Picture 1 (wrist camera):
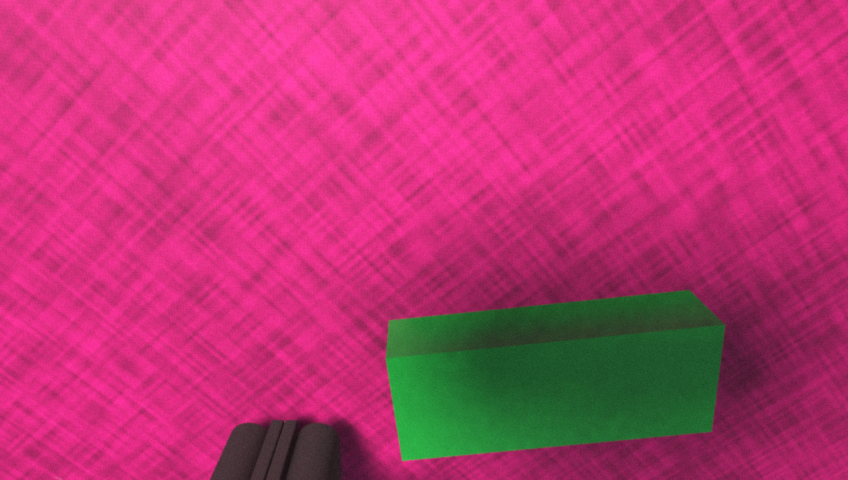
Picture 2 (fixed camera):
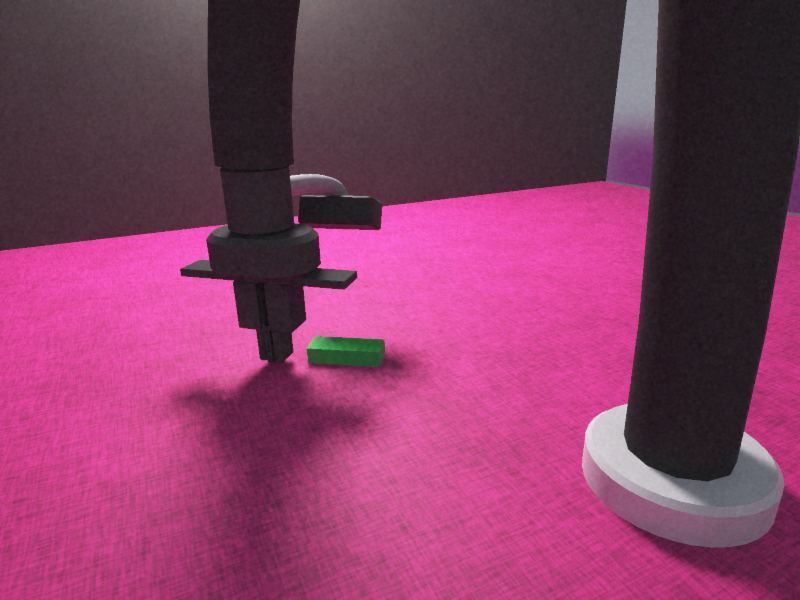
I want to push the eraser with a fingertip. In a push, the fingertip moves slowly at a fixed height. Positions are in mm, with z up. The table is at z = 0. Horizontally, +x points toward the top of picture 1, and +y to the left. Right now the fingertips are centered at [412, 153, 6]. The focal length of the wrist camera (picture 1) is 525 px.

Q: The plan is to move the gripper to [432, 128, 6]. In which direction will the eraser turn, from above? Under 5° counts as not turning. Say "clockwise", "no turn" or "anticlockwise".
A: clockwise

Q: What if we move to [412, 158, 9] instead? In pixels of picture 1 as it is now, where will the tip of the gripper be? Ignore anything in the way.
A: [257, 472]

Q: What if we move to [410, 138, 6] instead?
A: [367, 466]

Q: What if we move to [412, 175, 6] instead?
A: [177, 461]
